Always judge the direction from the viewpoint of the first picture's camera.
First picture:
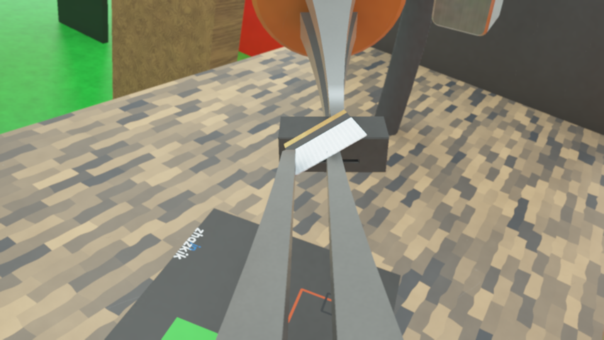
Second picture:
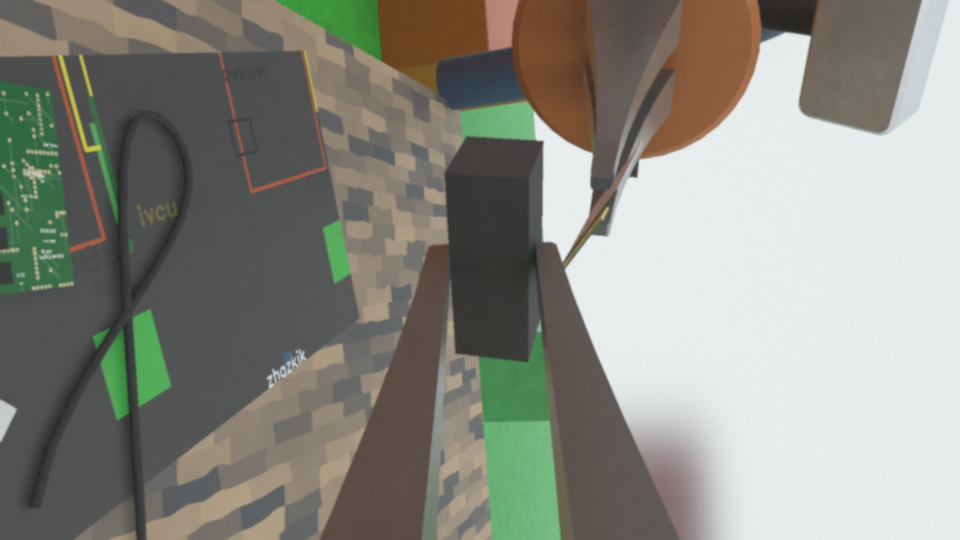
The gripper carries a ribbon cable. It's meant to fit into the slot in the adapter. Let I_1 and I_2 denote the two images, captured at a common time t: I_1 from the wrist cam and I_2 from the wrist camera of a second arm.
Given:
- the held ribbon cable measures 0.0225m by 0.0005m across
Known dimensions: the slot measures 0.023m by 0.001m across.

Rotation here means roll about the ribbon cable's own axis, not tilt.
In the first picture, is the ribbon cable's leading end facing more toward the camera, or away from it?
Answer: Away

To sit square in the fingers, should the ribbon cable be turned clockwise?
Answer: Yes
